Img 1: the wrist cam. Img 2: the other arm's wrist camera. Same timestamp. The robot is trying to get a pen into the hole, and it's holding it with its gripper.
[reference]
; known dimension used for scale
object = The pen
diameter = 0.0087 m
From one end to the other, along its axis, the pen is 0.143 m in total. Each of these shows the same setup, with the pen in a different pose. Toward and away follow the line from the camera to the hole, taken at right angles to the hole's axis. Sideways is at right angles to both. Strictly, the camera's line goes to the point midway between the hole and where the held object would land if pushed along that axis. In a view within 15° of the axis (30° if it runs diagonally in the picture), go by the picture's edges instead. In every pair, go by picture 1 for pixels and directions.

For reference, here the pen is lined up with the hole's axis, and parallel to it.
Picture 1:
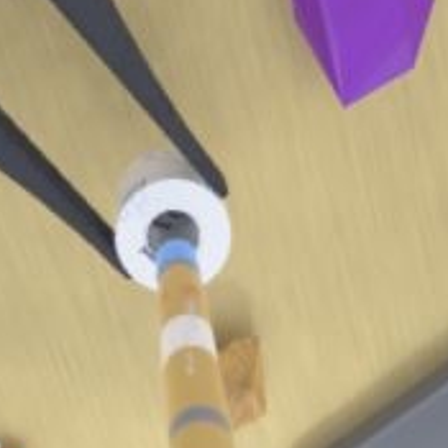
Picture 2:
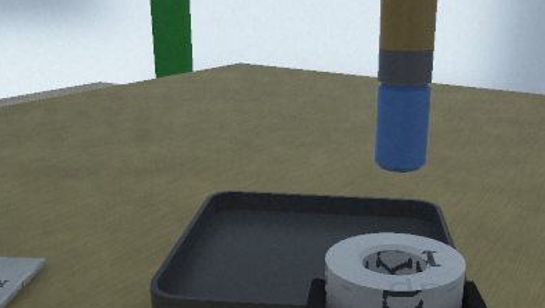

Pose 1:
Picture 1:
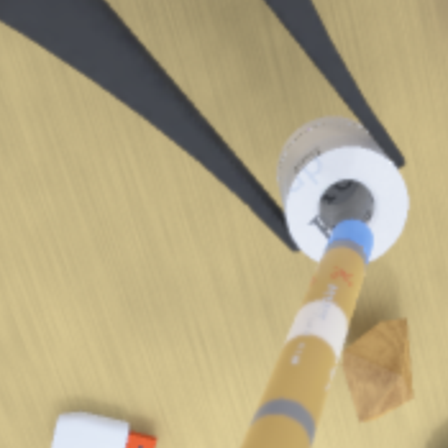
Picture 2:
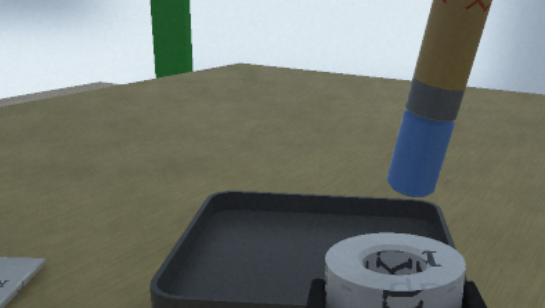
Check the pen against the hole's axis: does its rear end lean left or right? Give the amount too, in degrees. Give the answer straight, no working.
left, 12°
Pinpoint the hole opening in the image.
(346, 208)
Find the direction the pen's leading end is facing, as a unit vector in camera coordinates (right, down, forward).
[0.25, -0.45, 0.86]

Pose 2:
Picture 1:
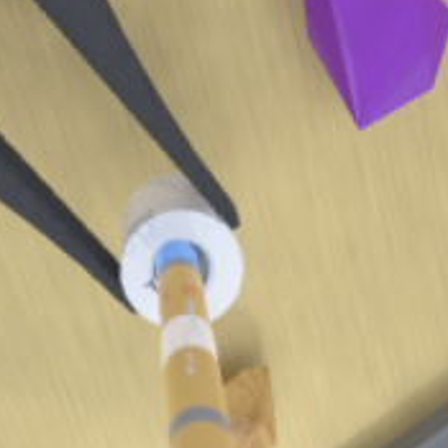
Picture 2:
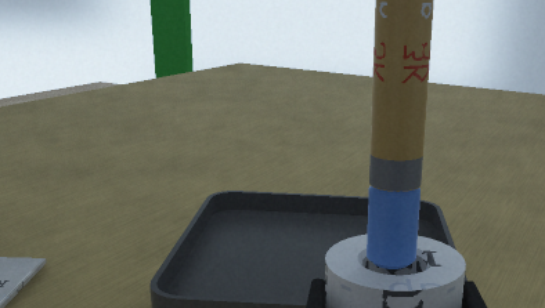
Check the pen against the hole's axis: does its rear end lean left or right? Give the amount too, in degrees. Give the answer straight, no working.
0°
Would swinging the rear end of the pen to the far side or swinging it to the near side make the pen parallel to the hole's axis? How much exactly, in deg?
0°
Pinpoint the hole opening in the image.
(181, 271)
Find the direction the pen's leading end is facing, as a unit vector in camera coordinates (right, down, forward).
[-0.02, -0.43, 0.90]

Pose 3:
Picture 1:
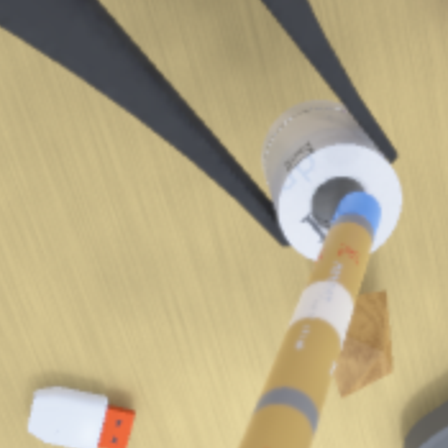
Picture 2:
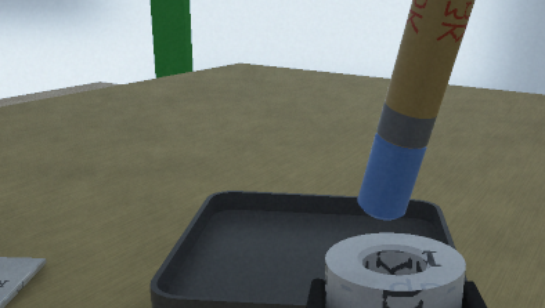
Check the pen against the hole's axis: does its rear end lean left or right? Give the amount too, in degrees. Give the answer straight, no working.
left, 14°
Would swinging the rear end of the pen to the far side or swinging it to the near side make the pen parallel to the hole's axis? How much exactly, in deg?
far side, 8°
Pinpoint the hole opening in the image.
(339, 205)
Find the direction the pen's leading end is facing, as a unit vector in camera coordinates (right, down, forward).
[0.26, -0.49, 0.83]

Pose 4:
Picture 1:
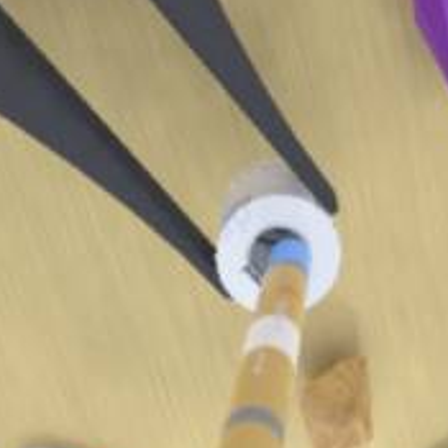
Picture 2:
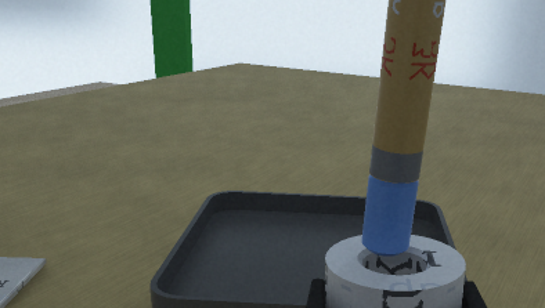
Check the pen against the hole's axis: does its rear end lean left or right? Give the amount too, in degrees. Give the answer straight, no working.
left, 5°
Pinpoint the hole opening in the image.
(278, 256)
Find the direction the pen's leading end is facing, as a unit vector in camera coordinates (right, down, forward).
[0.16, -0.43, 0.89]
